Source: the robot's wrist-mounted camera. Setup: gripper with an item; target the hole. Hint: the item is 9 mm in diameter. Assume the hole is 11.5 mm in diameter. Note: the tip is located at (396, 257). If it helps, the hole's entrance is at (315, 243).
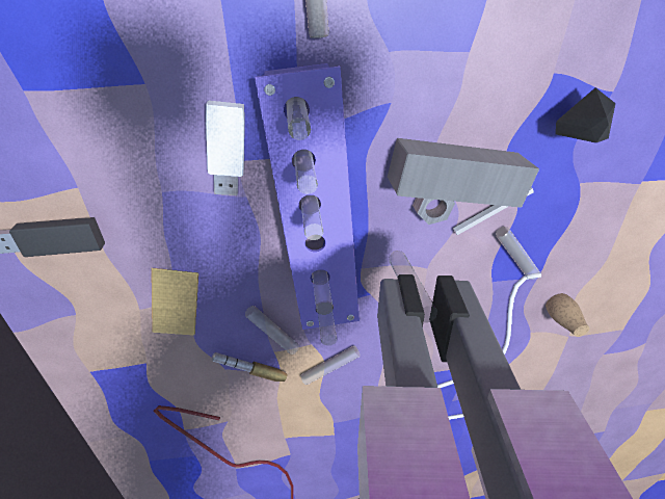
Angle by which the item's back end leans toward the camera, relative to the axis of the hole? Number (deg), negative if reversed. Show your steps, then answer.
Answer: Tip at (396, 257)
30 mm back along its center line: (414, 290)
If it were straight, that would be at (412, 294)
The difference has a component of 3.8 px toward the camera
At about 1.59 px/mm, that's 3.8 / 1.59 = 2.4 mm
Its back end leans asin(2.4 / 30) = 5° that way, so its tip points away from the camera
Answer: 5
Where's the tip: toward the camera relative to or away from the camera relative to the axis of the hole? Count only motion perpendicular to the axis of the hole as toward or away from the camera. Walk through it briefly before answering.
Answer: Tip at (396, 257), hole at (315, 243)
Gap along the axis ≈ 16.2 mm
Pushed straight in, it lands at (389, 240)
Its miss has a component of 17.5 px away from the camera
Scale that way ≈ 1.49 px/mm
Offset = 17.5 / 1.49 = 11.7 mm
Answer: Away
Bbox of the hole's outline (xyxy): [304, 234, 325, 252]
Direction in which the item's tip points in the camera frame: [-0.14, -0.48, 0.86]
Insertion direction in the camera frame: [-0.12, -0.56, 0.82]
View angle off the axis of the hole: 34°
